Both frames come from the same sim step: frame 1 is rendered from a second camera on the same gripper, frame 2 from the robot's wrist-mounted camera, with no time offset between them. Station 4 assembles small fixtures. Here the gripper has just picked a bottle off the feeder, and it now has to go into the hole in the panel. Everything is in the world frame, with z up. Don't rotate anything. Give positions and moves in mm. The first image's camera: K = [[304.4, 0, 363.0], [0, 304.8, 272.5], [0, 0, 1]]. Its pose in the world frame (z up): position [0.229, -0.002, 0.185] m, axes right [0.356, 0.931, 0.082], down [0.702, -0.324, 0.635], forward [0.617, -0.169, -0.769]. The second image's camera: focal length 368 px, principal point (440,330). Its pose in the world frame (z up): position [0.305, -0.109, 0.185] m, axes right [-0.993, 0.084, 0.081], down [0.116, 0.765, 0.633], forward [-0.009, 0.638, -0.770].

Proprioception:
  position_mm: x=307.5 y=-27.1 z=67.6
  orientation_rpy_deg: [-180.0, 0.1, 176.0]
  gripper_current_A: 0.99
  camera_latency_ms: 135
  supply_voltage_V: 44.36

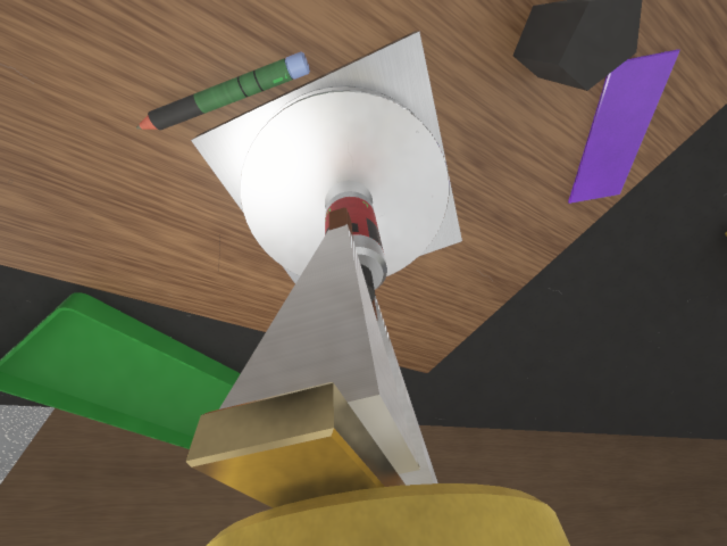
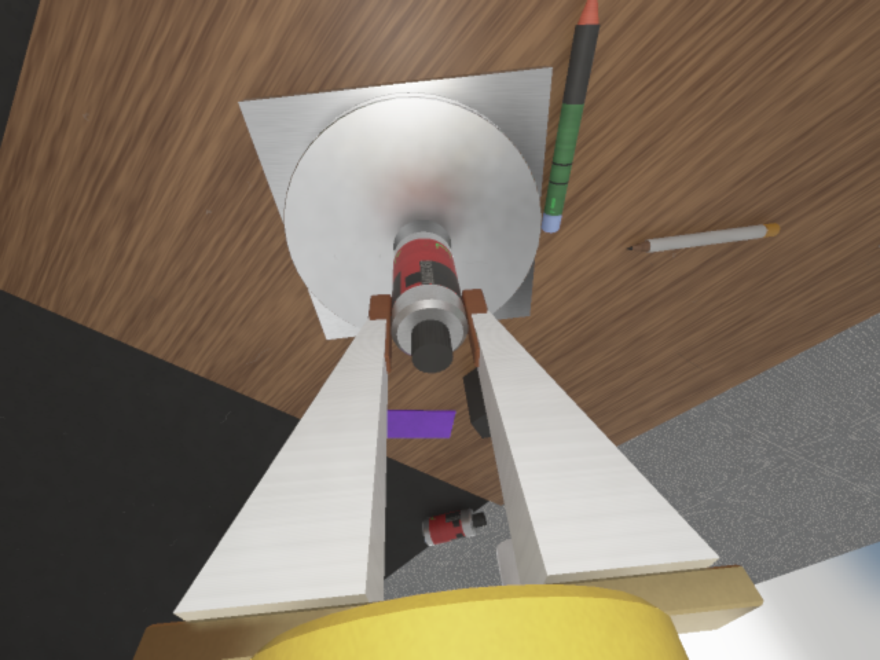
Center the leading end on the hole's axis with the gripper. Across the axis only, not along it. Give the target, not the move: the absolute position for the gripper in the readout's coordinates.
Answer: x=307.2 y=-27.0 z=67.6
